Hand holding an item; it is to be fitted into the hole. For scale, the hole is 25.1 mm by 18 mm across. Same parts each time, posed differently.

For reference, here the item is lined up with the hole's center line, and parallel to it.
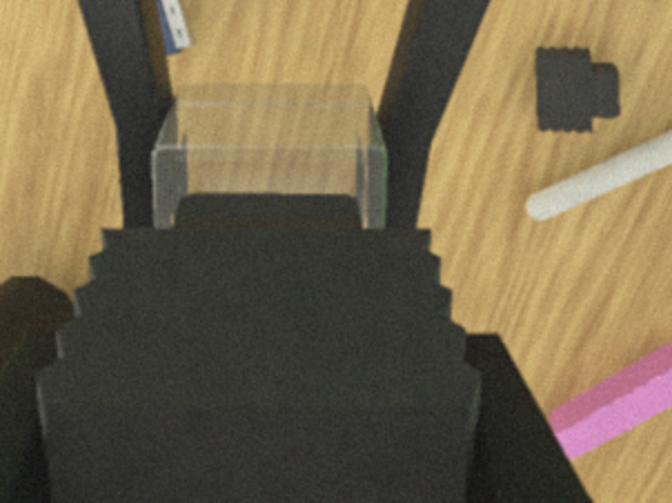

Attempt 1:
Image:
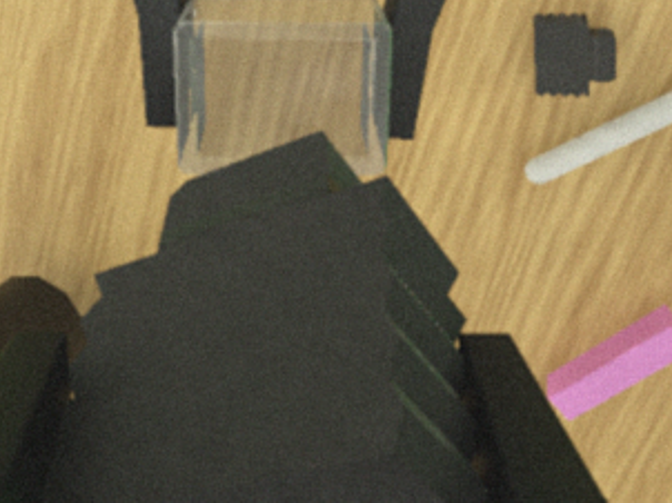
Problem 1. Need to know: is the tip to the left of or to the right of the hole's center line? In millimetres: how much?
0.2 mm left
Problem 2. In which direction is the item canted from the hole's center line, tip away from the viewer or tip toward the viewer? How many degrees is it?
22 degrees toward
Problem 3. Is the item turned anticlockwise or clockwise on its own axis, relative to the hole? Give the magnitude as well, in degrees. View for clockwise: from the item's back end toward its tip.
30 degrees anticlockwise
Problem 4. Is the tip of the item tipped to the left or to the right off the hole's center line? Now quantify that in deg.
3 degrees right
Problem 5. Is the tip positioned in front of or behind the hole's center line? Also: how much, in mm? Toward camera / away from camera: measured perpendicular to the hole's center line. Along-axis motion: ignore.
5.1 mm behind
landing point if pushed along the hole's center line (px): (280, 134)

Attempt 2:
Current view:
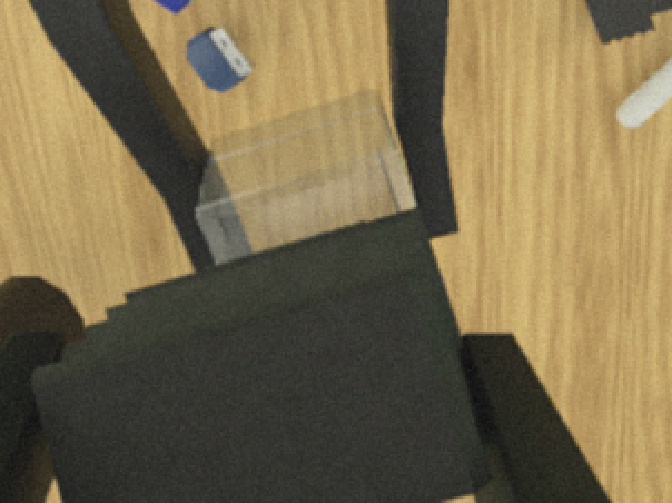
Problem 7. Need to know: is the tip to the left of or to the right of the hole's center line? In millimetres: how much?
2.3 mm left
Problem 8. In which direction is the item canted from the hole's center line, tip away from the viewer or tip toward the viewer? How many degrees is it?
20 degrees away
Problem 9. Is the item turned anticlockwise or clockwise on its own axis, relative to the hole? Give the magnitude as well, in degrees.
0 degrees
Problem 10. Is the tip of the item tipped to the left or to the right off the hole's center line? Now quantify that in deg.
9 degrees right
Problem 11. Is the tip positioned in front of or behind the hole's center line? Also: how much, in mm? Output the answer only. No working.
0.9 mm in front
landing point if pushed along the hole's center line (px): (303, 243)

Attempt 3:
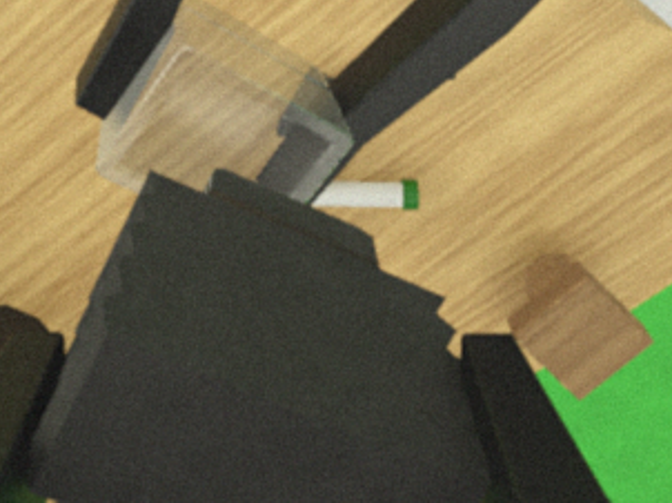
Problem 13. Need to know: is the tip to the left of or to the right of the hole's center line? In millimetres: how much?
3.3 mm right
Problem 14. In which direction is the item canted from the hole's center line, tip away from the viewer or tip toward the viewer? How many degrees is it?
9 degrees away
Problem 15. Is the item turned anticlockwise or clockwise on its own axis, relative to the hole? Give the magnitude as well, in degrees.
9 degrees anticlockwise
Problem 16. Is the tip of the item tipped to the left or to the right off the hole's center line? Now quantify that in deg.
9 degrees right
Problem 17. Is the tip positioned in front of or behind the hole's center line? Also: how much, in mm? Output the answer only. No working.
4.3 mm behind
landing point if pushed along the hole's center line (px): (255, 175)

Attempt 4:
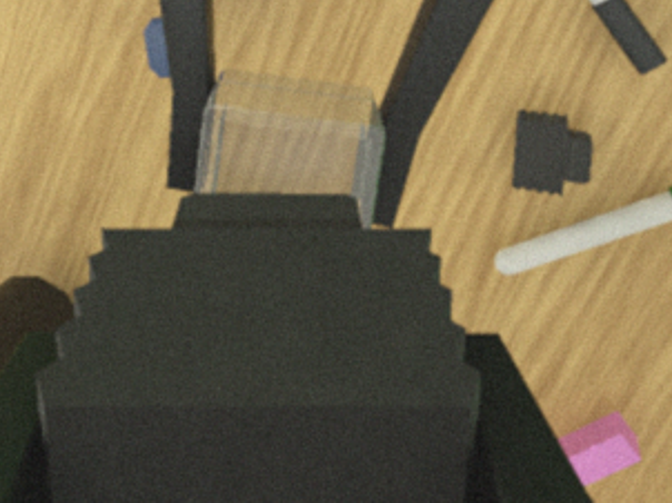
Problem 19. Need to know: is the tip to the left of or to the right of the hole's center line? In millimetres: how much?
2.0 mm left
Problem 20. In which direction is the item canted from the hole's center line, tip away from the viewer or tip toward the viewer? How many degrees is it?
4 degrees toward
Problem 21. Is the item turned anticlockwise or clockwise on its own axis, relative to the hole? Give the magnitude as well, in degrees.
7 degrees anticlockwise
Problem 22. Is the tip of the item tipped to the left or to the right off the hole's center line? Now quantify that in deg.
2 degrees left
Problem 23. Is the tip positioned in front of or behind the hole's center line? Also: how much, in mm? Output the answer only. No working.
5.2 mm in front
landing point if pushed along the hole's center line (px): (277, 152)

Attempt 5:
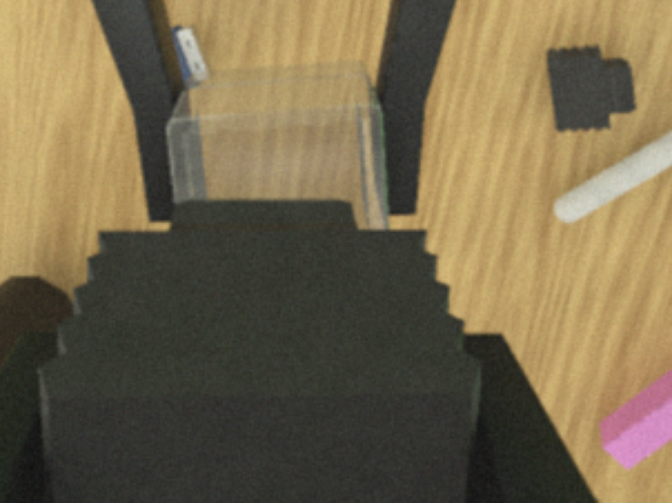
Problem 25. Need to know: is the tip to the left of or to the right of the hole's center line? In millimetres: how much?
1.8 mm left
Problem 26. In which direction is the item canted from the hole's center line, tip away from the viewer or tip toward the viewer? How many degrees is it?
1 degree toward
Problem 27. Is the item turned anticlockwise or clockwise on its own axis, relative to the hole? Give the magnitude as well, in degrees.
5 degrees clockwise
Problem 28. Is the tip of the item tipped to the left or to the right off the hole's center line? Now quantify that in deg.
2 degrees left
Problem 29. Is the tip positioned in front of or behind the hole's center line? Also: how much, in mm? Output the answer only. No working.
2.8 mm behind
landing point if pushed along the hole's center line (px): (266, 206)

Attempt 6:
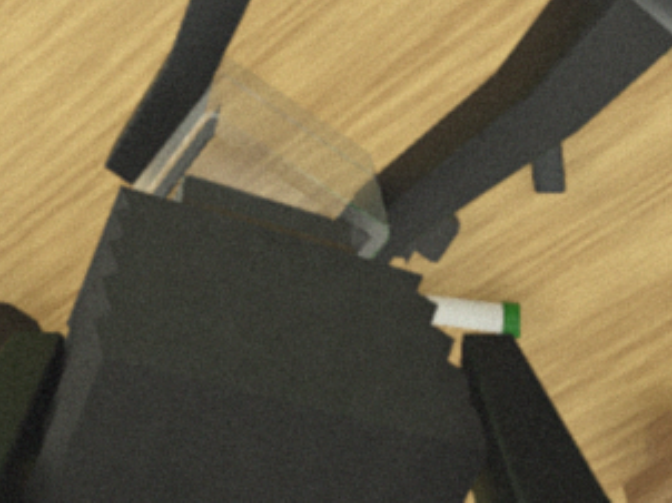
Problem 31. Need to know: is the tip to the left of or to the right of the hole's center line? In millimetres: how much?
1.1 mm left
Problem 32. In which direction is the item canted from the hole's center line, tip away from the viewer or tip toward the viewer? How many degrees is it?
1 degree away
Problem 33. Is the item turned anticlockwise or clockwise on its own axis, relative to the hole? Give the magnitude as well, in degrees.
14 degrees anticlockwise
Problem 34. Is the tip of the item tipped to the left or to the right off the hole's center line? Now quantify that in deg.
7 degrees left
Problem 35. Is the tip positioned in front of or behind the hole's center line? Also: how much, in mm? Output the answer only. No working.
1.9 mm in front
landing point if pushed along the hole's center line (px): (245, 223)

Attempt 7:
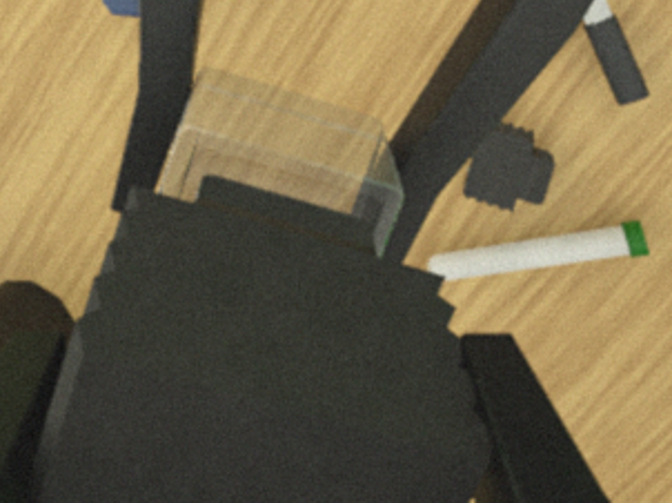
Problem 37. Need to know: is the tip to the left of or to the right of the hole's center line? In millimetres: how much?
0.3 mm right
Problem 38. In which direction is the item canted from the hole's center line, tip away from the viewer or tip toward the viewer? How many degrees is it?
0 degrees
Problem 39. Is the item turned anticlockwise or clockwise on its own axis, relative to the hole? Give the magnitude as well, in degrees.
0 degrees
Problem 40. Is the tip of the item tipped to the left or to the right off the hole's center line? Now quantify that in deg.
0 degrees
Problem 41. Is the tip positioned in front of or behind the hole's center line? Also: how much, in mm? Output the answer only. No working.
0.3 mm in front
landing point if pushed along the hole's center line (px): (270, 234)
